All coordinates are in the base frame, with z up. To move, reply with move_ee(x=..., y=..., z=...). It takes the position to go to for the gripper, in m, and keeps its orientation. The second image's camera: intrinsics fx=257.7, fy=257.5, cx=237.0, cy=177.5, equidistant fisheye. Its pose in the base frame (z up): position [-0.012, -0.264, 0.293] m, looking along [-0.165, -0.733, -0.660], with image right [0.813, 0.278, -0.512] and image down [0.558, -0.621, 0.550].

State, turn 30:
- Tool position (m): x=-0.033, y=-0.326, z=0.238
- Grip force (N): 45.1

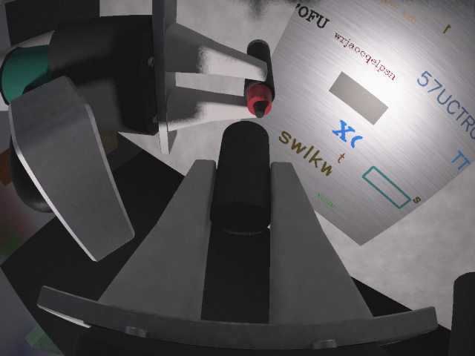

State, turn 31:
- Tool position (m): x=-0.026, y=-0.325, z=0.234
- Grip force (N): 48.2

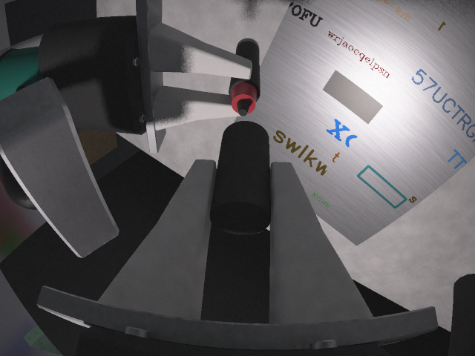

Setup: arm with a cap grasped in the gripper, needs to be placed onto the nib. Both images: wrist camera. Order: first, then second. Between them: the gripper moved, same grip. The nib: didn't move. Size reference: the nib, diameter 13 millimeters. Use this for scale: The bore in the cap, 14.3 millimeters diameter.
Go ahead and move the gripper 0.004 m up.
move_ee(x=-0.026, y=-0.325, z=0.238)
